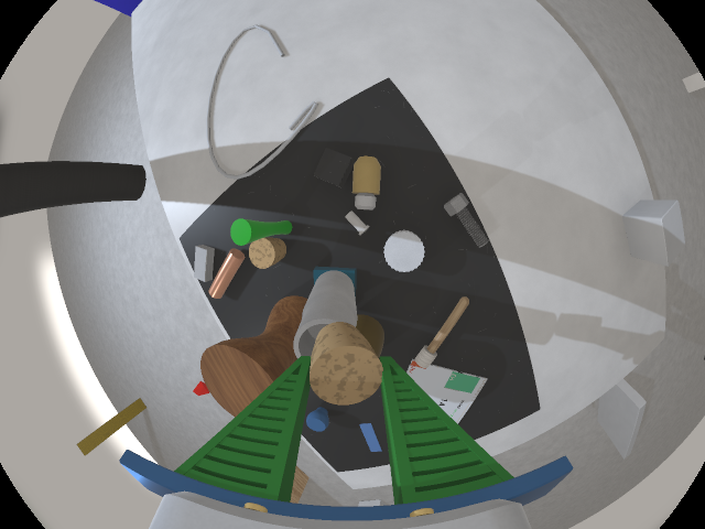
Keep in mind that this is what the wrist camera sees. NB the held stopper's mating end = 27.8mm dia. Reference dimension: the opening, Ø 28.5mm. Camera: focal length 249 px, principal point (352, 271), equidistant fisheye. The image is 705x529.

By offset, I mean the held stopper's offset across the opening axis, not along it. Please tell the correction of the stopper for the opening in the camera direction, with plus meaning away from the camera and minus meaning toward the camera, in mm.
+6 mm

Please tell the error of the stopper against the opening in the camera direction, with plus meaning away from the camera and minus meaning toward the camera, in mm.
-6 mm

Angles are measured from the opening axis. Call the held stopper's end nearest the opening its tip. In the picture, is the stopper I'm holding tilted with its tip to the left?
Yes

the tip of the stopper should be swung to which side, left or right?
right

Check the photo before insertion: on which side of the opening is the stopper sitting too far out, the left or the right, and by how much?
The right, 7 mm

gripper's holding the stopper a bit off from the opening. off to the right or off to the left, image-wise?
to the right

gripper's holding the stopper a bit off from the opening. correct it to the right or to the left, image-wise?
to the left
